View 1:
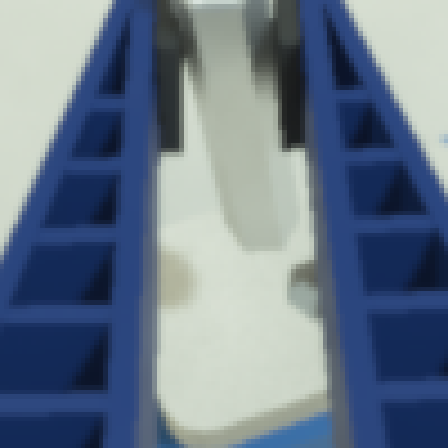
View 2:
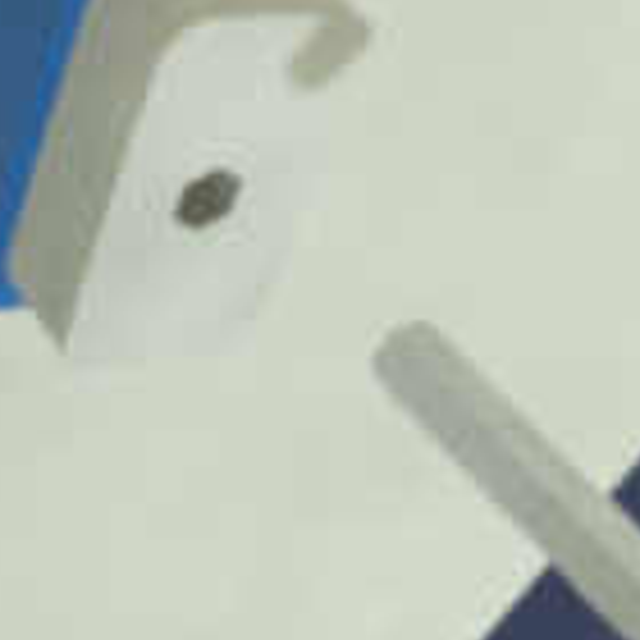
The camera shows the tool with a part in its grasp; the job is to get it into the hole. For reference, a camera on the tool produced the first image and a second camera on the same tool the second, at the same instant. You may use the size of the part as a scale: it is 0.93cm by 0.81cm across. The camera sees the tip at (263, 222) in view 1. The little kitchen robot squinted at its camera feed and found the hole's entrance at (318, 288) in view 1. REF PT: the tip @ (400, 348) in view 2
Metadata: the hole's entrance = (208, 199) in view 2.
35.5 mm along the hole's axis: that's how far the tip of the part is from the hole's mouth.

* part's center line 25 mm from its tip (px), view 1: (248, 147)
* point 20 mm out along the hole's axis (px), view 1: (321, 249)
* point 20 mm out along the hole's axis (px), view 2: (292, 308)
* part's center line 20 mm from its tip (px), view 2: (517, 468)
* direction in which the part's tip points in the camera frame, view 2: [-0.70, -0.61, 0.38]
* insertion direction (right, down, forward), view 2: [-0.64, -0.65, 0.41]
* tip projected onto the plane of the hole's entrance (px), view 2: (239, 149)
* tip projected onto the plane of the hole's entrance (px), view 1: (264, 294)
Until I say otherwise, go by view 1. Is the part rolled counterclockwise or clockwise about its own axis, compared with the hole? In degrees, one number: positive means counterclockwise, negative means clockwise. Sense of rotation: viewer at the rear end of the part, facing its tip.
-18
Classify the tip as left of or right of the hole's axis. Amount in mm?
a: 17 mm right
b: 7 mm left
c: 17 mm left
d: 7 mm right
b
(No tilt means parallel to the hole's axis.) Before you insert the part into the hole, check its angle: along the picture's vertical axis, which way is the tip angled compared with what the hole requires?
Down
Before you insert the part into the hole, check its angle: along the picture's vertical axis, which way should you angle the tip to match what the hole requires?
Up
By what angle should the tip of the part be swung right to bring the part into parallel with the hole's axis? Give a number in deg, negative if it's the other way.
-3
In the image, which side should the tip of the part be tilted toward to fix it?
Left
